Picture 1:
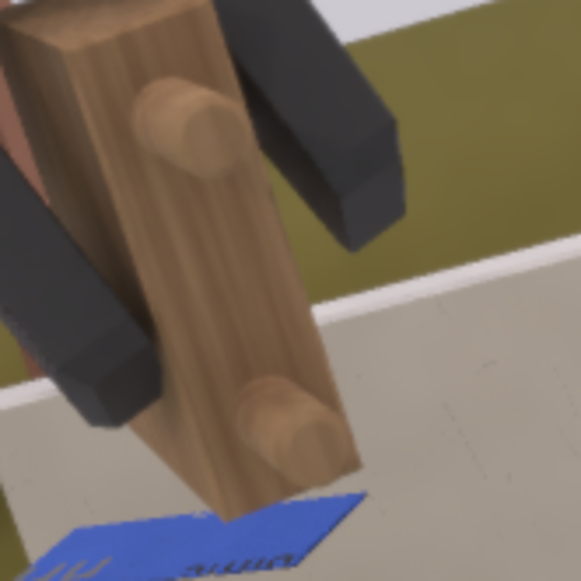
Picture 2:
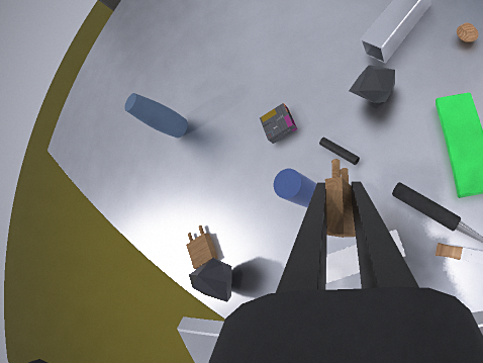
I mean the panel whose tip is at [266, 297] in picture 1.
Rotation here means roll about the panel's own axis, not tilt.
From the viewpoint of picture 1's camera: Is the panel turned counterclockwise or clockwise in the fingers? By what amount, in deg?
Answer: 16° clockwise
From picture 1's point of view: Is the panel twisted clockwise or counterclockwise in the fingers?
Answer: clockwise
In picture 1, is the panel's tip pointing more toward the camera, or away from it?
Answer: toward
